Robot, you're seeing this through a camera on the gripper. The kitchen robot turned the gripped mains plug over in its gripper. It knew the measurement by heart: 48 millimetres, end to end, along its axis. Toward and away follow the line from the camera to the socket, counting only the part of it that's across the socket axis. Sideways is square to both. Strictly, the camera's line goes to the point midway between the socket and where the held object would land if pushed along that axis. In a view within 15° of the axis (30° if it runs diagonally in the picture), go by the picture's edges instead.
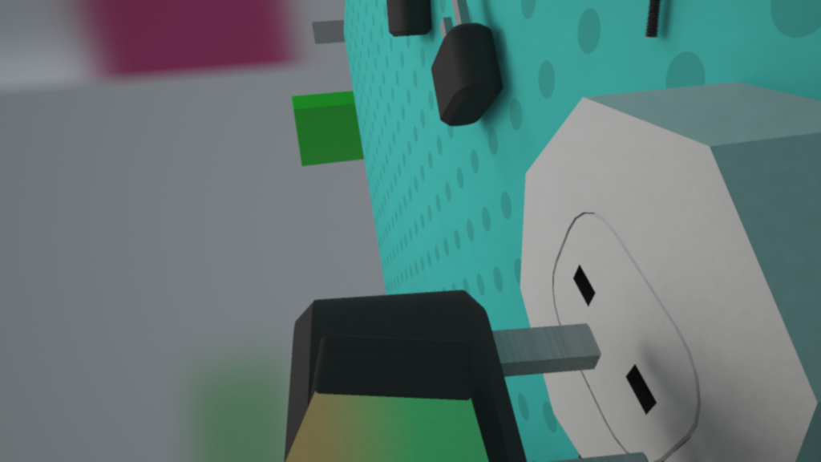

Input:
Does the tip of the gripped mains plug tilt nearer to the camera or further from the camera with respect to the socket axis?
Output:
Nearer
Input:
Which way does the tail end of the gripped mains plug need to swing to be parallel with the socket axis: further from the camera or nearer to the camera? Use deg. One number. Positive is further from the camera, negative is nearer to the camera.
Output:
-3
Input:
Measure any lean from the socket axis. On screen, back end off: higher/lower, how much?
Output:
Higher, 6°
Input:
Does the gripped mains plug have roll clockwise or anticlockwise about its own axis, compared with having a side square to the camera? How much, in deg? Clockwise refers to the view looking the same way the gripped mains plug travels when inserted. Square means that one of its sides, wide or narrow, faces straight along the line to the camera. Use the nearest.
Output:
Anticlockwise, 27°
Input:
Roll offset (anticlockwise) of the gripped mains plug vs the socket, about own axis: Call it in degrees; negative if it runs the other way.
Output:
6
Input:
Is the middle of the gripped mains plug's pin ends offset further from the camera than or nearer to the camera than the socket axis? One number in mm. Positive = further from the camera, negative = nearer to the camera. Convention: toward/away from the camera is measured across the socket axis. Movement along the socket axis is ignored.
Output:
-12
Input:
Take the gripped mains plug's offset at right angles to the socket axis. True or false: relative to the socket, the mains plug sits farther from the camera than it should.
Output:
False
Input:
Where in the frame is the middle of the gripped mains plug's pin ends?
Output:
(619, 406)
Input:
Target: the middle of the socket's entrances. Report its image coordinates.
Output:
(610, 333)
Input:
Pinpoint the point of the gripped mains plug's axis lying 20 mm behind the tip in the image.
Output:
(489, 418)
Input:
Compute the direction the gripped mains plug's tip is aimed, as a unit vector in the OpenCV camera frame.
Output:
[0.99, -0.05, 0.10]
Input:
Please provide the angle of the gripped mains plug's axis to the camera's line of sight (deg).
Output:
66°
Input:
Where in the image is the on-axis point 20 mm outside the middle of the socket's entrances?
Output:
(507, 353)
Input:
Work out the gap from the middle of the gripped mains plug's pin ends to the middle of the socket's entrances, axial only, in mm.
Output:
9 mm
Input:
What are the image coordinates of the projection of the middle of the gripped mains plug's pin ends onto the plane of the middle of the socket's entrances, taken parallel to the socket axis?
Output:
(671, 394)
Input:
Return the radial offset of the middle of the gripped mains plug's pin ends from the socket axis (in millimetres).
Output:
17 mm
